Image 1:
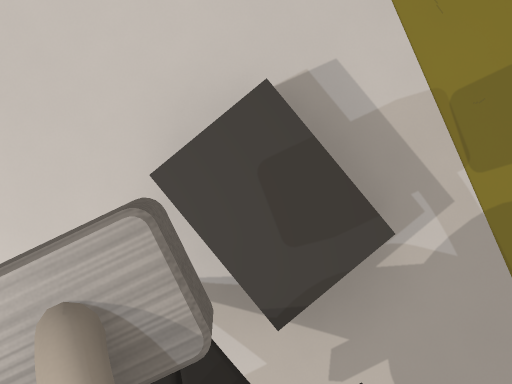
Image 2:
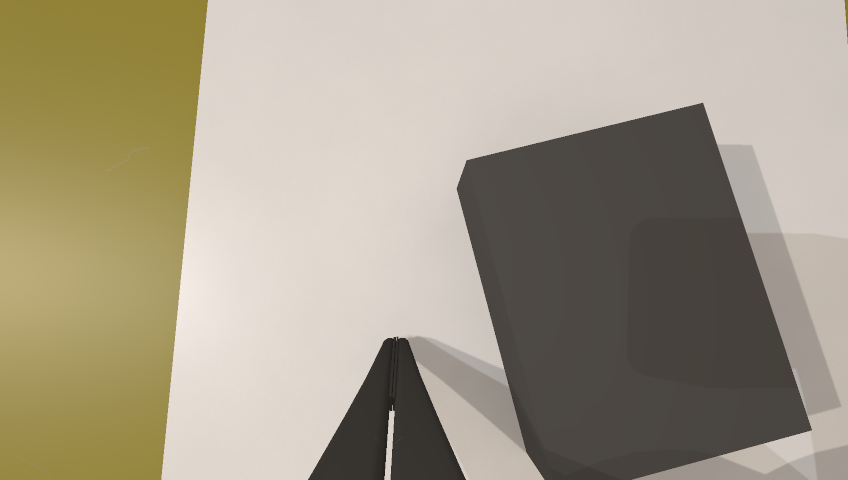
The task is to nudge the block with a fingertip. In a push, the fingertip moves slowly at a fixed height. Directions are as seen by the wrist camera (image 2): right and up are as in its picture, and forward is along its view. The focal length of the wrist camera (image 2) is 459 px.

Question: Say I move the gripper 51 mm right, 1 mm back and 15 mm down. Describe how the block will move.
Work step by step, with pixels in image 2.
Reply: The push goes from [396, 343] to [576, 396].
In image 2, it goes mostly right.
The center of mass is at [607, 291]. Projected to the push's height, it's at [593, 291].
The push's line passes below the center of mass.
Pushing right, below the center of mass, turns it counterclockwise.
Answer: It slides, and turns counterclockwise by about 25° (seen from above).

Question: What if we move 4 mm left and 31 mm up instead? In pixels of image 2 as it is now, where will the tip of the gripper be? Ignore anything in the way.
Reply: [381, 233]
